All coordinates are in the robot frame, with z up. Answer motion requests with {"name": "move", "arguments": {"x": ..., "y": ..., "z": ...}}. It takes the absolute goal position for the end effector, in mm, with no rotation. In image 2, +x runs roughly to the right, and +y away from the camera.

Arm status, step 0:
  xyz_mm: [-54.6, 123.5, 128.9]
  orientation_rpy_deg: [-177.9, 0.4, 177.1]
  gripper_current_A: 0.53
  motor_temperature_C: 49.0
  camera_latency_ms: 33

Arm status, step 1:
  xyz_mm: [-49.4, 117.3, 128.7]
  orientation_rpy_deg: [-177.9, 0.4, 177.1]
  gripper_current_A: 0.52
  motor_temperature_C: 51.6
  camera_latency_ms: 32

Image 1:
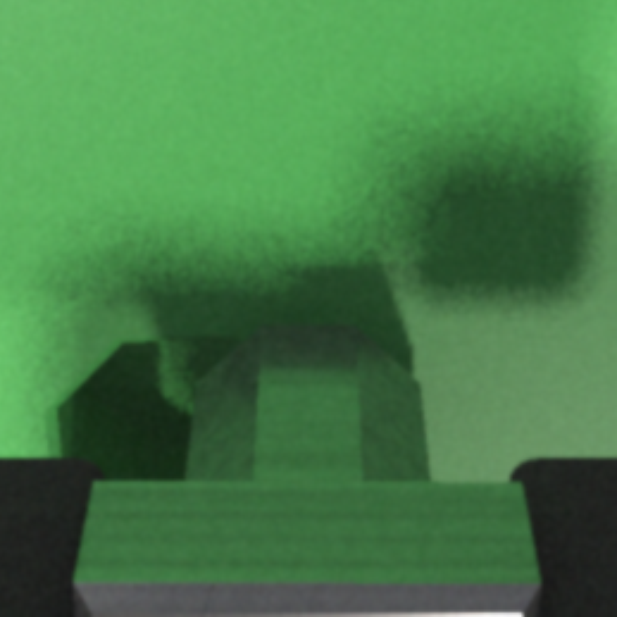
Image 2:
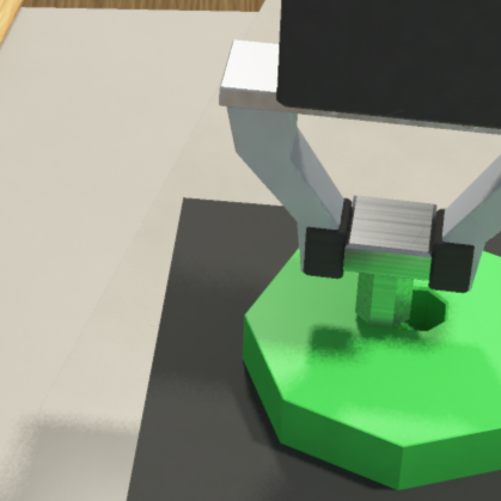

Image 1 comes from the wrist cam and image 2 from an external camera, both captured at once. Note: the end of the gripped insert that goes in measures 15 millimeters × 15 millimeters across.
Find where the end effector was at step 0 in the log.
[-54.6, 123.5, 128.9]

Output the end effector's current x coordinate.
-49.4 mm

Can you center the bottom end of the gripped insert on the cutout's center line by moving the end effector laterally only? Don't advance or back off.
{"name": "move", "arguments": {"x": -40.6, "y": 120.6, "z": 128.7}}
